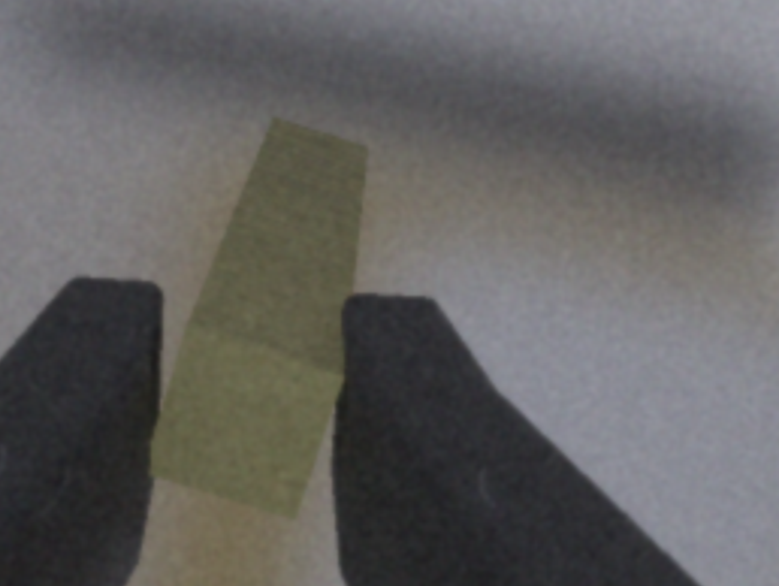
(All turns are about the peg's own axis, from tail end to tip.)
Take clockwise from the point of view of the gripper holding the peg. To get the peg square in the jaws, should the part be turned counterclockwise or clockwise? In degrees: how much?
counterclockwise, 13.8°
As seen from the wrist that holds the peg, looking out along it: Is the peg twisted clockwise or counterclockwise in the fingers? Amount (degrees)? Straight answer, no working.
clockwise, 13.8°
